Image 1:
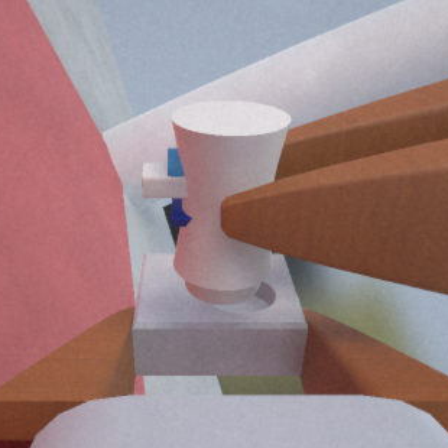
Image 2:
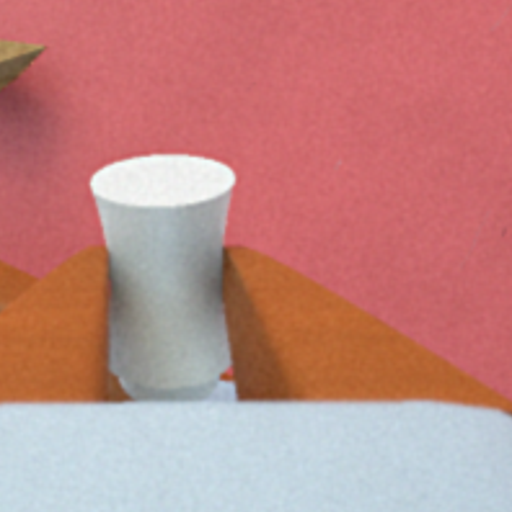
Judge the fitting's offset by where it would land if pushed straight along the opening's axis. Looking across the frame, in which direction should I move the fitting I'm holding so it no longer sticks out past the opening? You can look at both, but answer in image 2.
To the right.
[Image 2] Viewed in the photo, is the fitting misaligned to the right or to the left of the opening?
Left
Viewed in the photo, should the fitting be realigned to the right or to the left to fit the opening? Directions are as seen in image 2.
Right
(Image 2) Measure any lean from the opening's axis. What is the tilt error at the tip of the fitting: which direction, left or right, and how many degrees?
Right, 3.0°
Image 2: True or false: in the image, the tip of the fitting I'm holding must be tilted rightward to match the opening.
False
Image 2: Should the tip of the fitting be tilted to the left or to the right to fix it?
The tip should be tilted to the left.
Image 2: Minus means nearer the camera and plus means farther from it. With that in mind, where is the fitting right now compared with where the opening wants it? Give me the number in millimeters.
+5.9 mm
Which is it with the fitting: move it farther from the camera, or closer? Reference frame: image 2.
Move it closer to the camera, 5.9 mm.
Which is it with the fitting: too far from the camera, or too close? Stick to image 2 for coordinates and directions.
Too far from the camera, 5.9 mm.
